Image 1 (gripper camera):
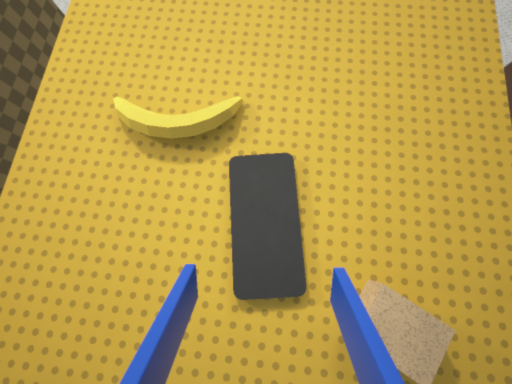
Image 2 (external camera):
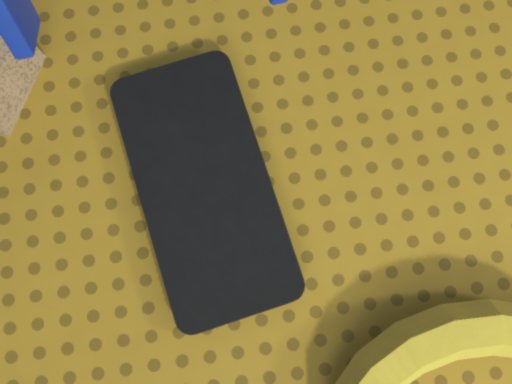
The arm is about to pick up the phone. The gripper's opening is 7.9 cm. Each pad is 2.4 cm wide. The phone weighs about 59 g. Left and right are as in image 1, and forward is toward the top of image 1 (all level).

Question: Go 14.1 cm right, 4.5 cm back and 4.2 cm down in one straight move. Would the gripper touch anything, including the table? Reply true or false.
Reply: false
